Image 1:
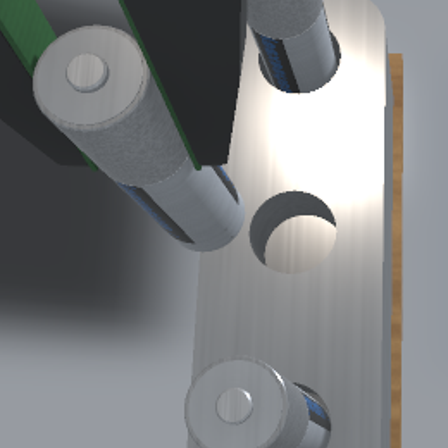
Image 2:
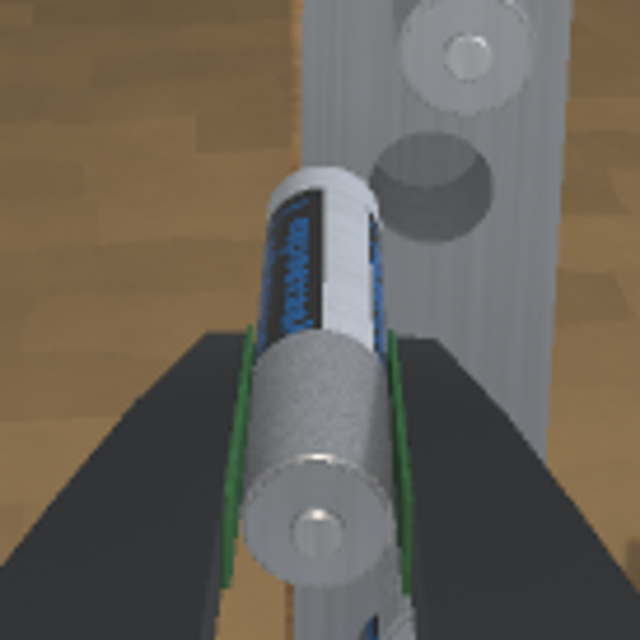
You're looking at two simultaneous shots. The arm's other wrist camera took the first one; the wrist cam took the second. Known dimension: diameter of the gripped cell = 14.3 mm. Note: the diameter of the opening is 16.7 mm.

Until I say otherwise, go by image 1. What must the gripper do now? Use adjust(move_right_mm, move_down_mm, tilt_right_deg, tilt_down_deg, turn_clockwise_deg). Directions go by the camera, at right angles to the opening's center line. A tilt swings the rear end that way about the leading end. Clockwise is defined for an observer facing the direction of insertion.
adjust(14.3, 0.6, 0, 0, 0)
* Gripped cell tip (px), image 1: x=206, y=215
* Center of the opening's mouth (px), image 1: x=292, y=231
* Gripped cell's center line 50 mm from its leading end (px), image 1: x=89, y=75
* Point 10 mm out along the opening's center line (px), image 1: x=282, y=214
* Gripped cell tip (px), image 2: x=323, y=214
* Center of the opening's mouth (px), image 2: x=431, y=188
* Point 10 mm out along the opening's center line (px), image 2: x=436, y=231
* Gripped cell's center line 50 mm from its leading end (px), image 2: x=317, y=526
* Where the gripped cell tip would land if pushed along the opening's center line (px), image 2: x=323, y=180
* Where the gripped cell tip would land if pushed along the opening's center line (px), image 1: x=218, y=229
